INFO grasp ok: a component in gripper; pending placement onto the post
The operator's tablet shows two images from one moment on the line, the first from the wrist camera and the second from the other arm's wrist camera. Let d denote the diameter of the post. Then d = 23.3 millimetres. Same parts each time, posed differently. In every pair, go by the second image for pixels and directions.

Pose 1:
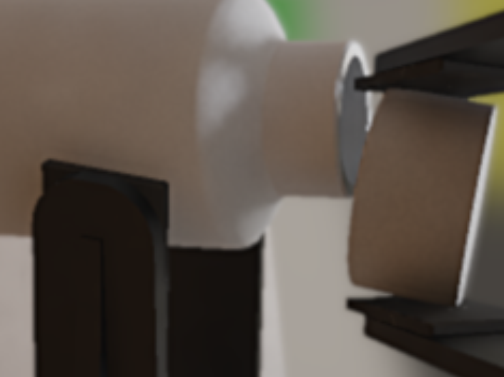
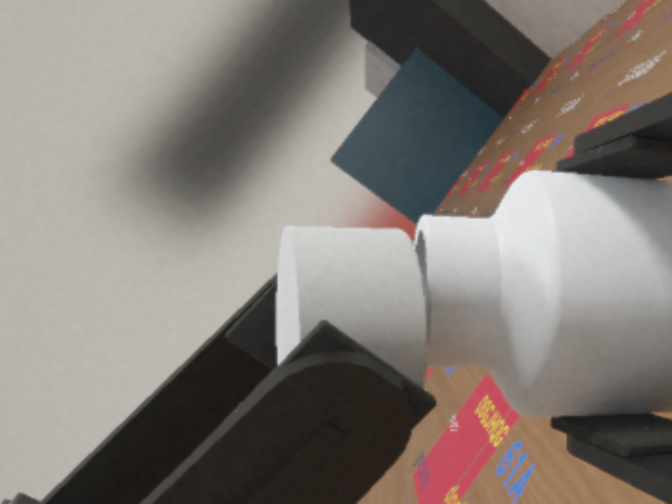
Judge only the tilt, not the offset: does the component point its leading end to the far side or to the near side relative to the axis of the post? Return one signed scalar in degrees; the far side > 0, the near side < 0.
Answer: 9
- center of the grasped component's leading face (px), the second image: x=400, y=331
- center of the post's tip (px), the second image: x=418, y=291

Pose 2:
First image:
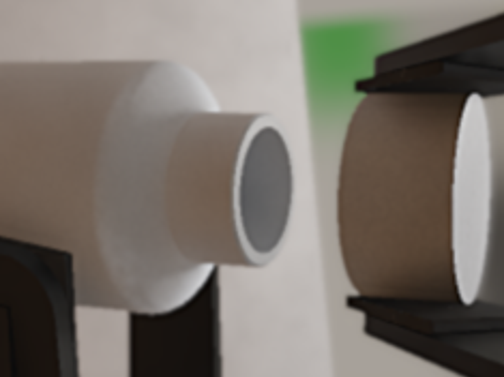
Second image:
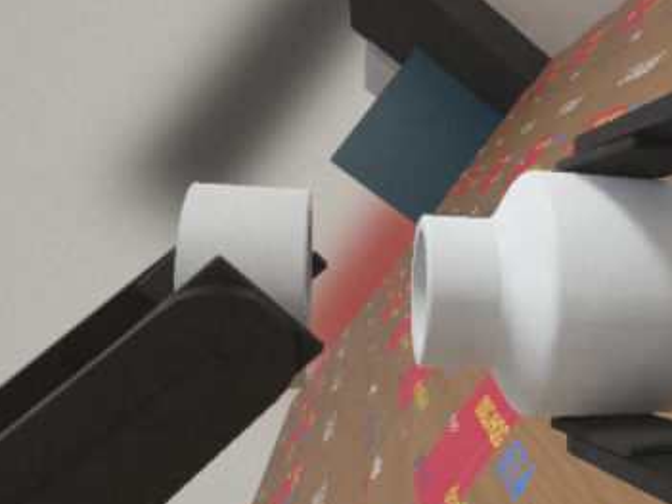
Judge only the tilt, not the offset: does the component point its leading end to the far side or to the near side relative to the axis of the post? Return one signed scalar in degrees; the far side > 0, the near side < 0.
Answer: 0
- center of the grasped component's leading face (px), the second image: x=309, y=289
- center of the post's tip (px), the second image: x=418, y=291

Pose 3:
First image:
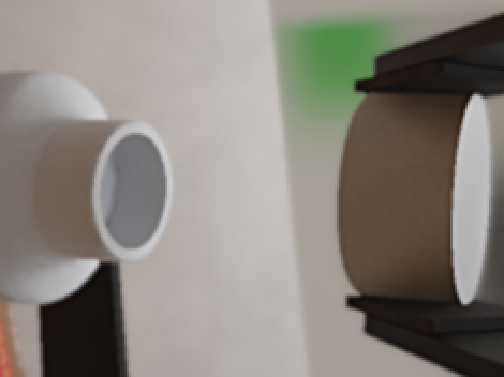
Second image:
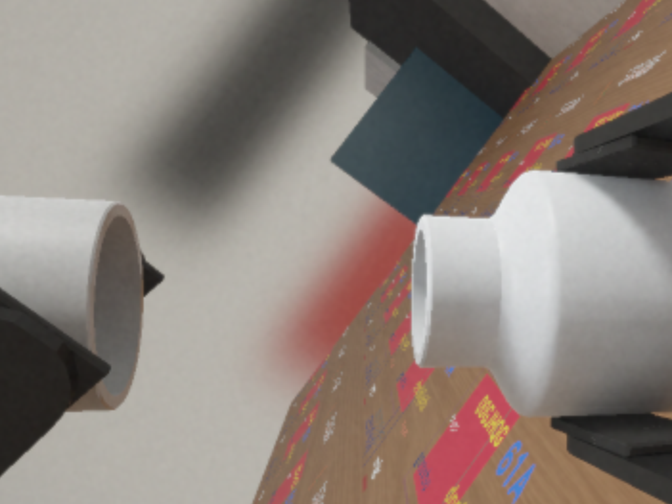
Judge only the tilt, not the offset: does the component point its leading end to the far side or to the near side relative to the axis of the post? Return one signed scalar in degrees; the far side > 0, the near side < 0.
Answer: 1
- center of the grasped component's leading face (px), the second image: x=120, y=305
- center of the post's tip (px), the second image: x=418, y=291

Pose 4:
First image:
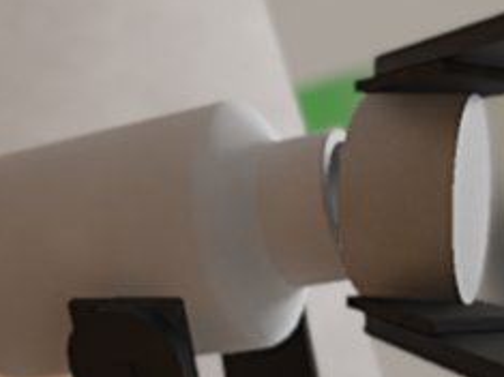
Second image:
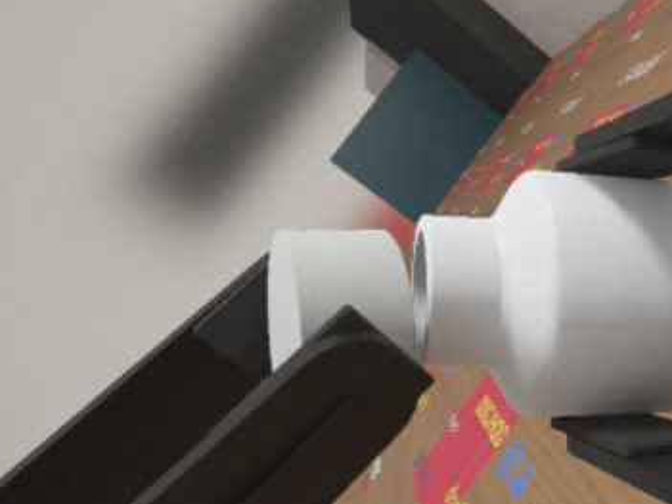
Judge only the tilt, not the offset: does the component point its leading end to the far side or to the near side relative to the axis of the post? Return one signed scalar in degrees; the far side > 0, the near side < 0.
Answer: 12
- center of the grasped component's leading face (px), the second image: x=386, y=323
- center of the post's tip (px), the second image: x=418, y=291

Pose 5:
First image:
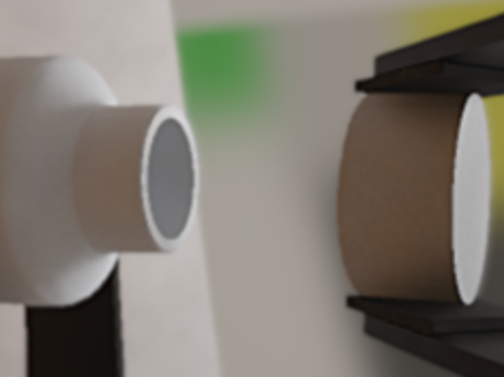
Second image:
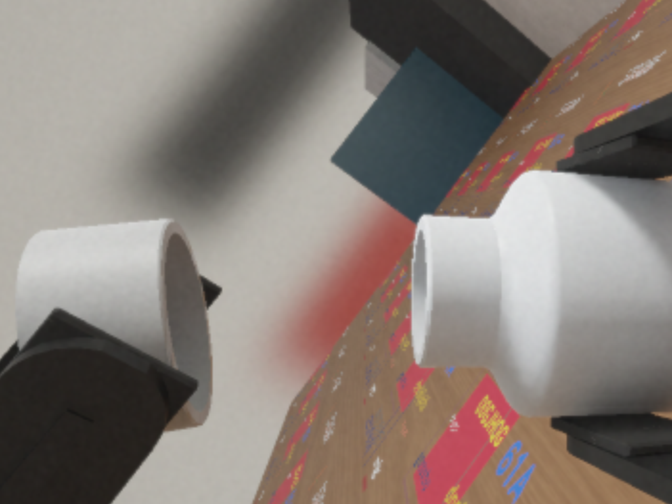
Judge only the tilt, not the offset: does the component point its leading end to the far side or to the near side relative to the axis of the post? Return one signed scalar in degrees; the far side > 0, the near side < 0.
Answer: -1
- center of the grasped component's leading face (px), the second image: x=189, y=322
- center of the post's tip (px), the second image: x=418, y=291

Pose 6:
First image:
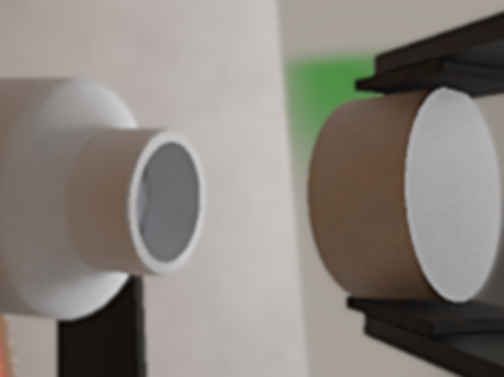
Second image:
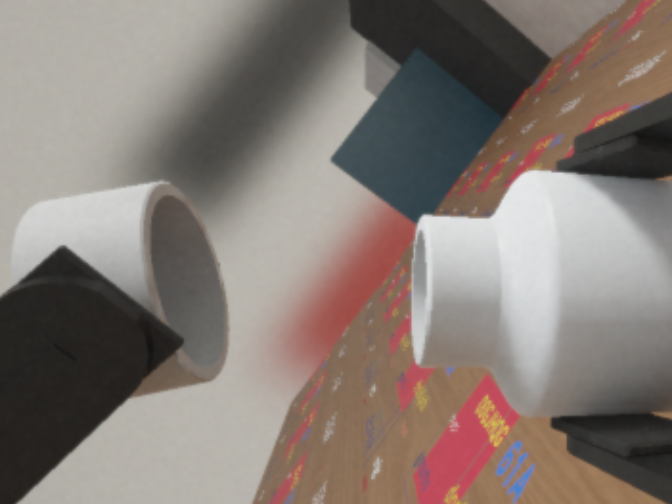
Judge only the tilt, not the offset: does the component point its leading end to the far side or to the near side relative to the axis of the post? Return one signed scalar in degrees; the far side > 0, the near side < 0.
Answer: -10
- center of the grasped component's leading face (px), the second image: x=191, y=281
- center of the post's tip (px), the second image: x=418, y=291
